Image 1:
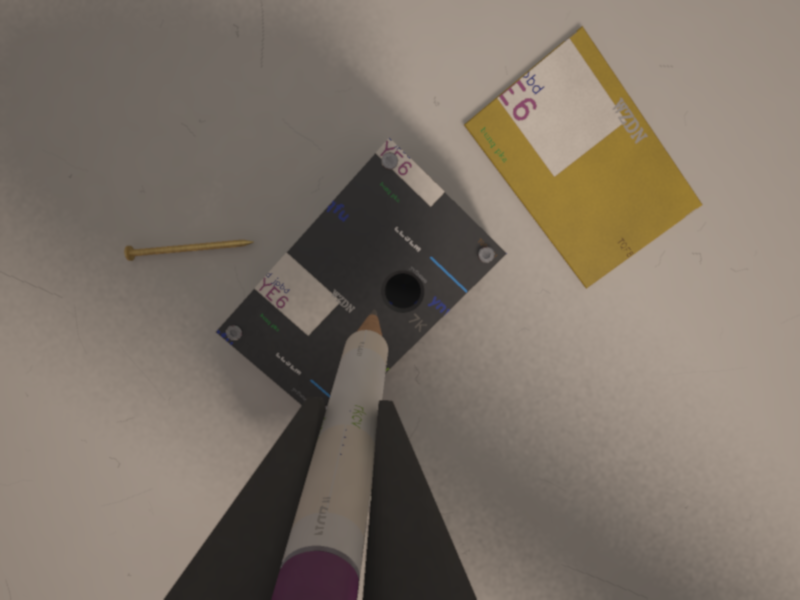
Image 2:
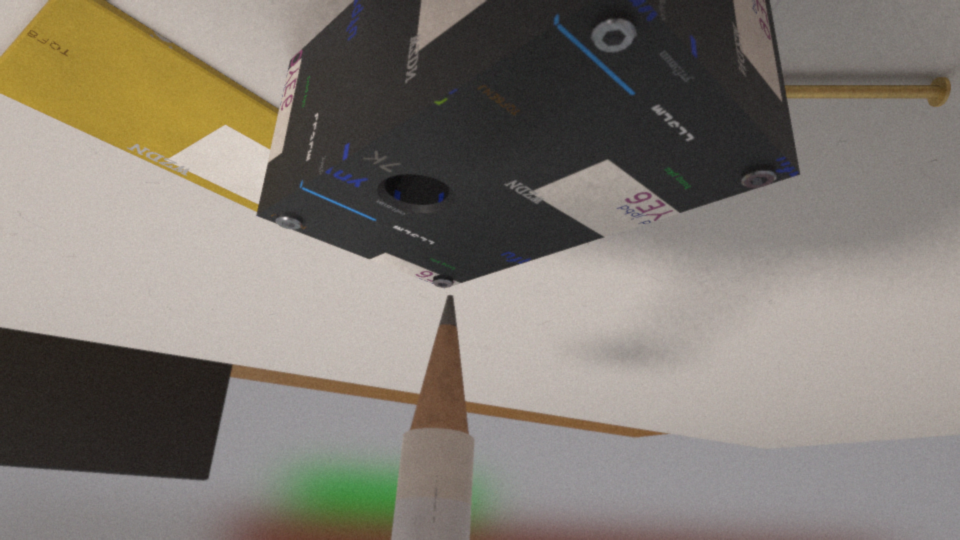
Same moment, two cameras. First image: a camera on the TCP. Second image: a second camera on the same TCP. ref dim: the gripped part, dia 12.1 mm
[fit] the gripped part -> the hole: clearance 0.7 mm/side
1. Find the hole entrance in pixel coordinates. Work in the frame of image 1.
(402, 291)
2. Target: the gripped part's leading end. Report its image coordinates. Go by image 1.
(374, 311)
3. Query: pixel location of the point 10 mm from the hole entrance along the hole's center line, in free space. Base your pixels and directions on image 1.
(401, 298)
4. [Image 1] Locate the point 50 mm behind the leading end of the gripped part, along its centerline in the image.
(357, 394)
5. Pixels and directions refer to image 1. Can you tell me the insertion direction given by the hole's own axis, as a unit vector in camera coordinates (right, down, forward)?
[0.04, -0.25, 0.97]
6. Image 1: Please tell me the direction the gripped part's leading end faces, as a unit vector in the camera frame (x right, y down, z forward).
[0.04, -0.38, 0.93]
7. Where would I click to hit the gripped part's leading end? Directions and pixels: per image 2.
(450, 296)
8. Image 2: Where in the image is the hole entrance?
(416, 194)
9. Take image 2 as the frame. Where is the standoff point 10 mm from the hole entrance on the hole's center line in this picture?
(411, 238)
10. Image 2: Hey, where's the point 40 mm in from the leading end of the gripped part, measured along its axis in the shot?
(432, 520)
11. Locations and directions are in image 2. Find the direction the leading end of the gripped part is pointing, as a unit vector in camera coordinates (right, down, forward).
[0.05, -0.86, 0.50]
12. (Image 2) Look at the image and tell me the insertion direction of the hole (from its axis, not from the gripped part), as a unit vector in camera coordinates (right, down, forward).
[0.05, -0.92, 0.38]
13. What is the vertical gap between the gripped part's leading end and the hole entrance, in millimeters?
22.3 mm
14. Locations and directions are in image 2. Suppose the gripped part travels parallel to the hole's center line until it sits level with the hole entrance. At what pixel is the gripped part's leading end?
(458, 194)
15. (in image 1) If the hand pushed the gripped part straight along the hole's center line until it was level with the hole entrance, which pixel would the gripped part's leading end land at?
(379, 295)
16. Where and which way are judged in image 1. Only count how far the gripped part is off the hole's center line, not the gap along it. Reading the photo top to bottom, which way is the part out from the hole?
Toward the bottom
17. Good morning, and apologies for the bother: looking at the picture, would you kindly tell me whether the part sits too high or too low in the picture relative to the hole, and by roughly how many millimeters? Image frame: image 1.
Too low, by 1.4 mm
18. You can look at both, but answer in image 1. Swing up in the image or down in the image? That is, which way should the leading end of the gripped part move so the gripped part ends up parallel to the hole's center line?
down
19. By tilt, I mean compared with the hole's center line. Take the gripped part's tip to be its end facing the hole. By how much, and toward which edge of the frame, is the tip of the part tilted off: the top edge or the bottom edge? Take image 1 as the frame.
8° toward the top edge
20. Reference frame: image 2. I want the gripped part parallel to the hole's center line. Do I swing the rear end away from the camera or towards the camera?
away
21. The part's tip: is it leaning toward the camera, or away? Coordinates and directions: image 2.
away
